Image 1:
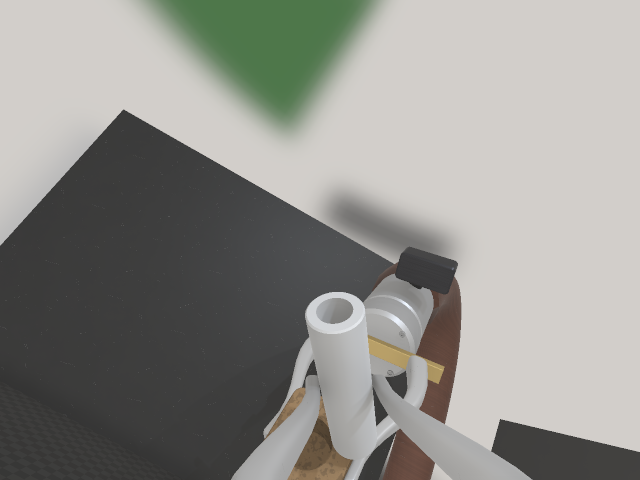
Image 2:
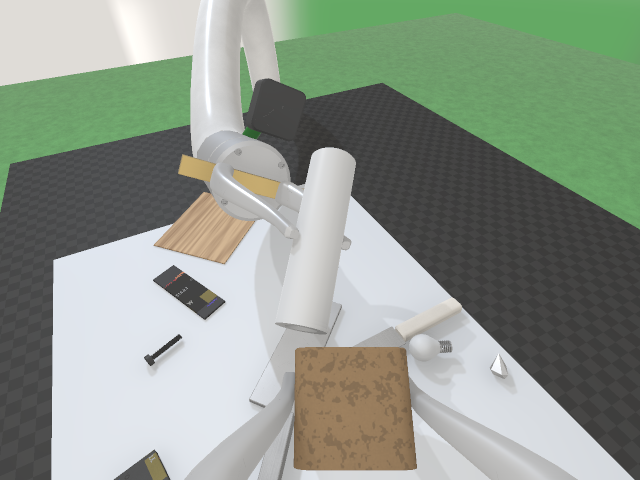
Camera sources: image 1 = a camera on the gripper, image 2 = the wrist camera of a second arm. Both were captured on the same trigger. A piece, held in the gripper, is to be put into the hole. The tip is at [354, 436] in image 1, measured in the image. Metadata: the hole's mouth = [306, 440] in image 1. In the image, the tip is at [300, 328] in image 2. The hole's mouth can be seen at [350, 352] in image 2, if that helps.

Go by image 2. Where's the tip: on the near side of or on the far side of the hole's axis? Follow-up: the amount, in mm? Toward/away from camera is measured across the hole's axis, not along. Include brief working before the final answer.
Image 2: tip at [300, 328], hole at [350, 352]
Image 1: tip at [354, 436], hole at [306, 440]
Let g be the gap along the axis, d the offset away from image 2's camera, and s the offset to the right in image 2
s ≈ -21.0 mm
In image 2 it looks 10.0 mm out along the axis: 1.0 g - 0.08 d - 0.01 s = 10.0
In image 1 it looks 1.3 mm out along the axis: 0.39 g - 0.78 d + 0.49 s = 1.3
Solving: g = 9.0 mm, d = -10.4 mm
Answer: 10.4 mm to the near side
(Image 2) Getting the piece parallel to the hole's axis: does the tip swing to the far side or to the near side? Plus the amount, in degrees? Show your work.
Tip at [300, 328]
50 mm back along its center line: [321, 221]
If it were straight, that would be at [301, 220]
The difference has a component of 1.0 px to the near side
At about 0.91 px/mm, that's 1.0 / 0.91 = 1.1 mm
Its back end leans asin(1.1 / 50) = 1° that way, so its tip points to the far side
Answer: 1° to the near side
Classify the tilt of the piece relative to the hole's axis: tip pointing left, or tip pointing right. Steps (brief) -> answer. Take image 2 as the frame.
Tip at [300, 328]
50 mm back along its center line: [321, 221]
If it were straight, that would be at [301, 220]
The difference has a component of 20.1 px right
At about 2.13 px/mm, that's 20.1 / 2.13 = 9.4 mm
Its back end leans asin(9.4 / 50) = 11° that way, so its tip points left
Answer: left
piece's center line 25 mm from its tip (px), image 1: [349, 405]
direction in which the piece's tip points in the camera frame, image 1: [0.15, 0.83, 0.53]
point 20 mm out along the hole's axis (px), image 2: [348, 307]
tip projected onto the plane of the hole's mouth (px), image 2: [300, 350]
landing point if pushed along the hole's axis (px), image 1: [352, 444]
